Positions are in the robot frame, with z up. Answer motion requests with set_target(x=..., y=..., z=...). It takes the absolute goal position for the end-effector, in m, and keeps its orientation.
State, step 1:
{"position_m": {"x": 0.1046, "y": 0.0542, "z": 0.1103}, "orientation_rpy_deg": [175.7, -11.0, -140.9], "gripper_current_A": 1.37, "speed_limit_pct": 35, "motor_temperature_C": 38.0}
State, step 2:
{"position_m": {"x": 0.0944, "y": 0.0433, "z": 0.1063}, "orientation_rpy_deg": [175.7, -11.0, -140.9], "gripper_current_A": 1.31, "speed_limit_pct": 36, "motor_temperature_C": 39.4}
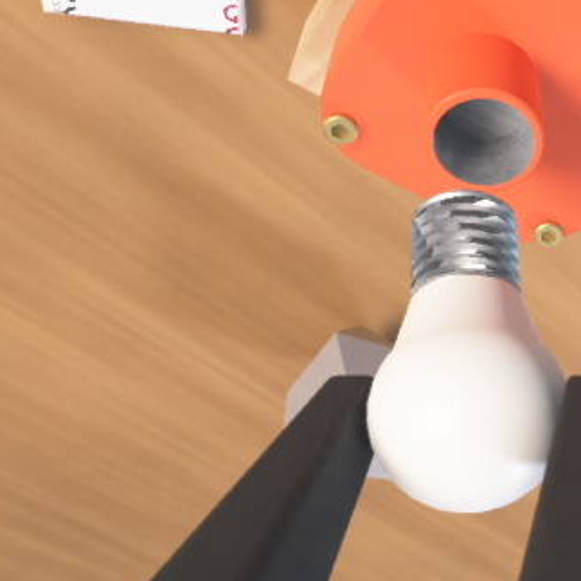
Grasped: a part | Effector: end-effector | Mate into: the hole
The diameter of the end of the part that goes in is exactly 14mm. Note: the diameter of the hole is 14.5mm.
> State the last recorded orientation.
[175.7, -11.0, -140.9]
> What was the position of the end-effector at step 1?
{"x": 0.1046, "y": 0.0542, "z": 0.1103}
